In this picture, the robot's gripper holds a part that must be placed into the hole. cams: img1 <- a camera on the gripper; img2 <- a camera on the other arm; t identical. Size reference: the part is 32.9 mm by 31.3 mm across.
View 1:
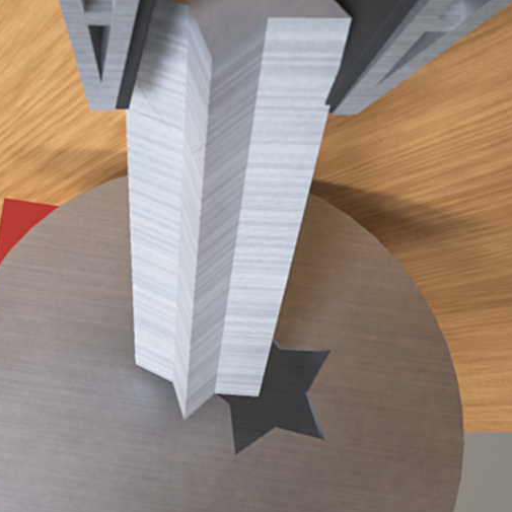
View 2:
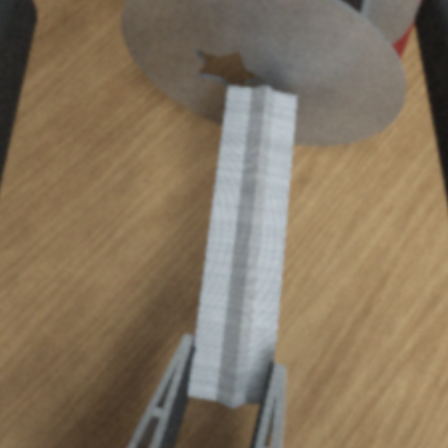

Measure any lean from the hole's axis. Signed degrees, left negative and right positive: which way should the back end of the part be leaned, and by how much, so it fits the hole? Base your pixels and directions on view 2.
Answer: -12°
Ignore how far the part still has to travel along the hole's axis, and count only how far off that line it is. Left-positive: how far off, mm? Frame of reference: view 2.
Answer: -19.4 mm
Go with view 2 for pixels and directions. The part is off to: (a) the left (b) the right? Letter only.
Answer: b
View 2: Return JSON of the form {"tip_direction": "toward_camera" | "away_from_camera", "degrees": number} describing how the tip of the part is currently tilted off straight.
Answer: {"tip_direction": "toward_camera", "degrees": 15}
